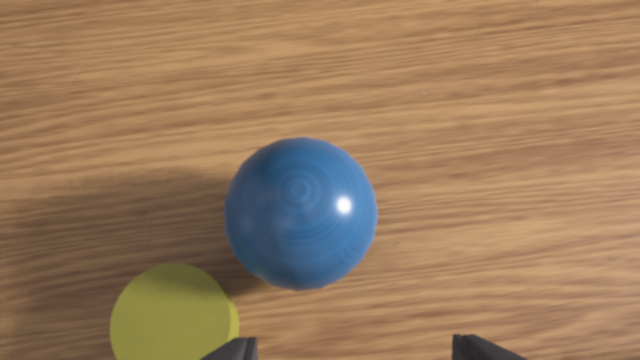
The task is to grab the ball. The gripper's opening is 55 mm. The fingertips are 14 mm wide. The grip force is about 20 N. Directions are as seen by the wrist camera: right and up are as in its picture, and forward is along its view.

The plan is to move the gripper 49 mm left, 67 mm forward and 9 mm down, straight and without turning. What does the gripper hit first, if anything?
The cylinder
